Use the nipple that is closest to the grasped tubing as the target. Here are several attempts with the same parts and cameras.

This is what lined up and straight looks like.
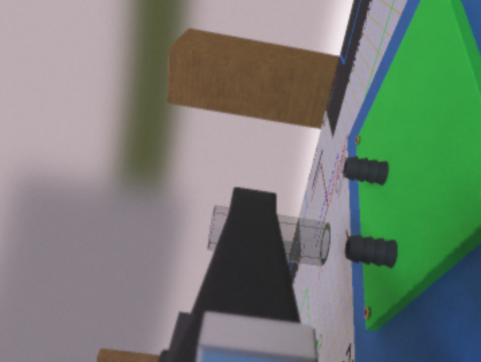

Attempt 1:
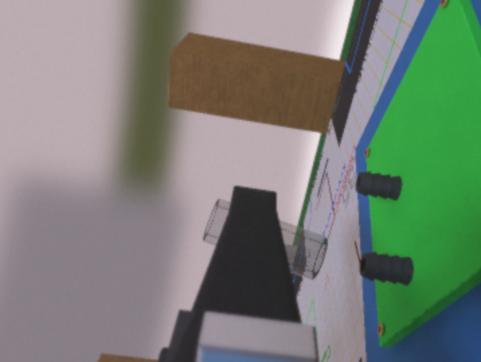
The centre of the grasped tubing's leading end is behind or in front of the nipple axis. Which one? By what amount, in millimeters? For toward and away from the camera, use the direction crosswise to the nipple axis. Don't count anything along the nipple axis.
0 mm
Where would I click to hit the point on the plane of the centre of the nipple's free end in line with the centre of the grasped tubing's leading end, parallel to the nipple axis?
[363, 264]
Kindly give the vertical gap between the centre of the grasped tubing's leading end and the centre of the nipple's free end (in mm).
17 mm

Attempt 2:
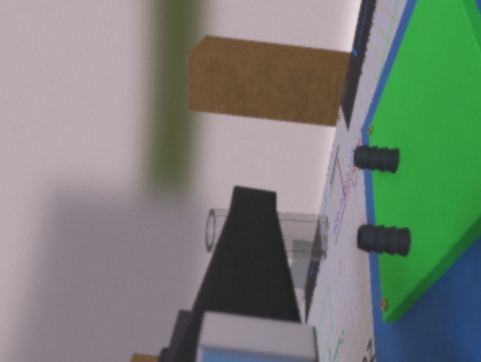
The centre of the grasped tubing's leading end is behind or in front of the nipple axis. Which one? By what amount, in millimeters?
0 mm
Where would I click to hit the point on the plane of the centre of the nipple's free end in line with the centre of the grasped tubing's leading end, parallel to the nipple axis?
[359, 241]
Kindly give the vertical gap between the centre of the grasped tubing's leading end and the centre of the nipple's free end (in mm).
12 mm

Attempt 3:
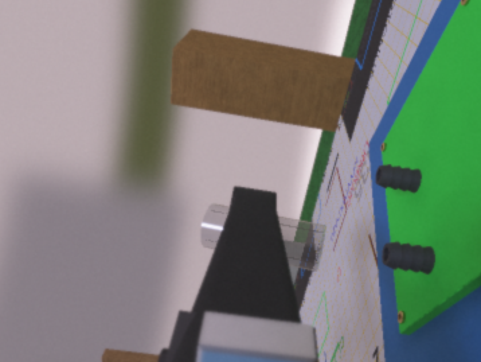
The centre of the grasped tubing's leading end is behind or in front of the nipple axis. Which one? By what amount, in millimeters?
In front, 11 mm
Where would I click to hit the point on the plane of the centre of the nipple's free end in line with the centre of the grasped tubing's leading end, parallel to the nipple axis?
[396, 259]
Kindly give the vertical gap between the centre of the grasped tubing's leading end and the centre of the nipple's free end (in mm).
28 mm

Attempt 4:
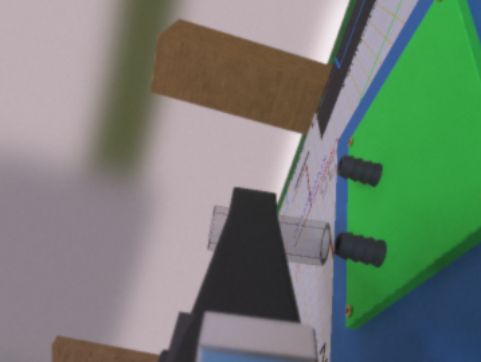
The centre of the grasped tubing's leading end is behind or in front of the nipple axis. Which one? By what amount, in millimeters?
In front, 1 mm
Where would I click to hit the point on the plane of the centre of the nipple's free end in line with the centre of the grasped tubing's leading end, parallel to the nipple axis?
[337, 247]
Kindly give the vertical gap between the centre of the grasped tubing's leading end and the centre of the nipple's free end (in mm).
5 mm

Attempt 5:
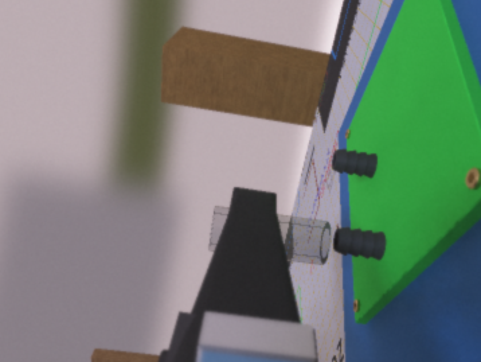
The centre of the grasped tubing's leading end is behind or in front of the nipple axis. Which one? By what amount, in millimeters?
Behind, 2 mm
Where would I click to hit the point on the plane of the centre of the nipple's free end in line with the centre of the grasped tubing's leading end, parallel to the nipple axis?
[334, 244]
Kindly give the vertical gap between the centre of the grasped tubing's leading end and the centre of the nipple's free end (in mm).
4 mm

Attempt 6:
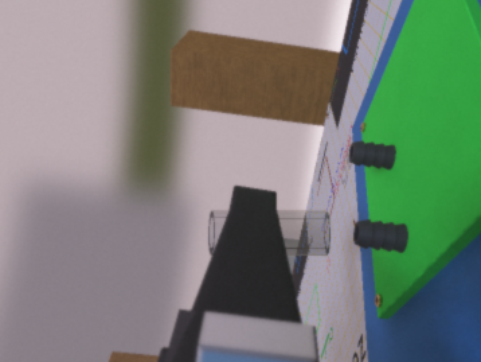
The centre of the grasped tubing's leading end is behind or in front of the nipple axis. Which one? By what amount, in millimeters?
Behind, 2 mm
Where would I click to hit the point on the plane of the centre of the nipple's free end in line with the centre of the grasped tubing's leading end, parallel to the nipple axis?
[354, 236]
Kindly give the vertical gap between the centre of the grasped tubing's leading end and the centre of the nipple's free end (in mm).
11 mm
